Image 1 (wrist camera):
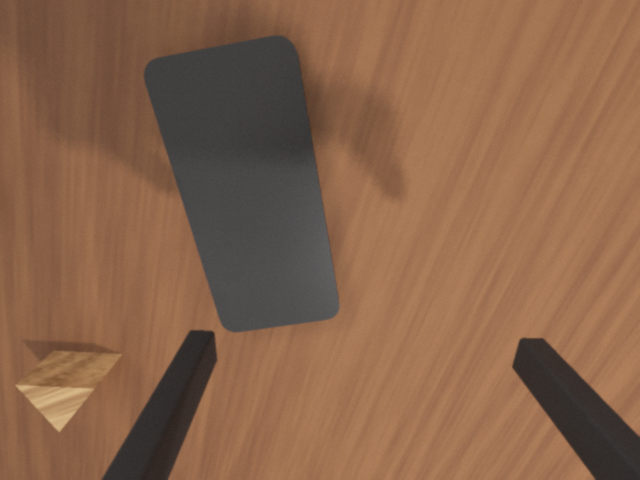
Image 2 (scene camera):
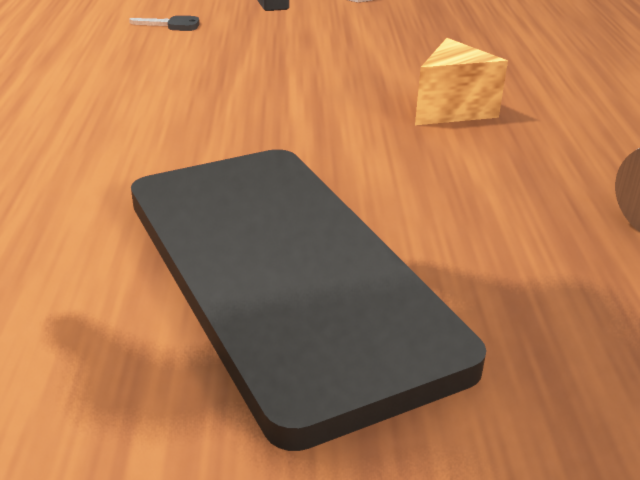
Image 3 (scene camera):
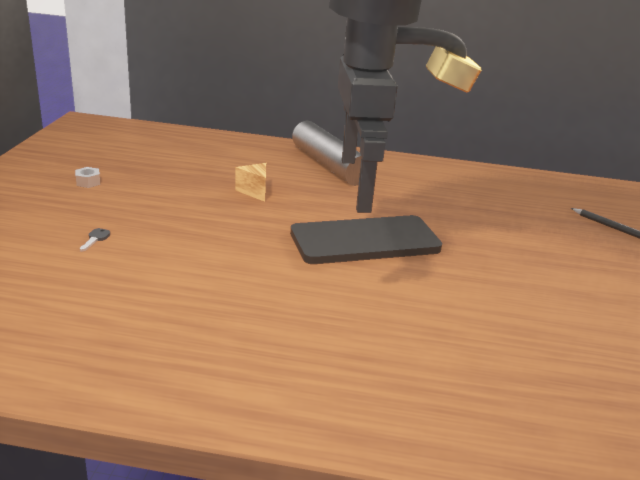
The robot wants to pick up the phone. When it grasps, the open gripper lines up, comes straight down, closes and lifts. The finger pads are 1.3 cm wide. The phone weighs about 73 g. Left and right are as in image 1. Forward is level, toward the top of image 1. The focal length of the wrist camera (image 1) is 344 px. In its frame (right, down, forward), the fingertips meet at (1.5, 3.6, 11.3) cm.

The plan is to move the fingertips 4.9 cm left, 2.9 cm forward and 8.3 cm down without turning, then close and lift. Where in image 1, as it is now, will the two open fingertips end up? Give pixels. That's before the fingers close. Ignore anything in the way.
(162, 197) and (349, 202)

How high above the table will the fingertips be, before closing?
0.5 cm

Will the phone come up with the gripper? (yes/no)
yes

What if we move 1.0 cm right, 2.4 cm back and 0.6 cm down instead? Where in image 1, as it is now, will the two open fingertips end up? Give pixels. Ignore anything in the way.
(256, 388) and (520, 393)

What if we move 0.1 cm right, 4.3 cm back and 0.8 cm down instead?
(237, 422) and (484, 427)
